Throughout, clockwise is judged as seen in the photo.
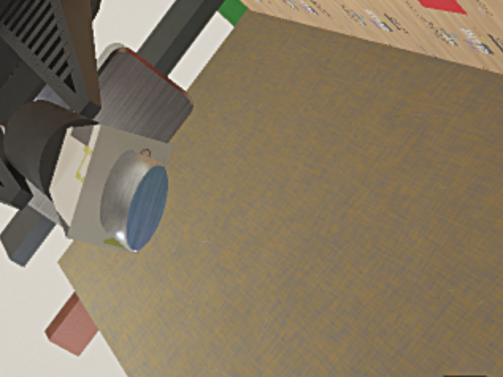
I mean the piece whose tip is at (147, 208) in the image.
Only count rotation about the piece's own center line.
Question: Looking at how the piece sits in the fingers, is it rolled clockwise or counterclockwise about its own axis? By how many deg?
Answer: counterclockwise, 19°
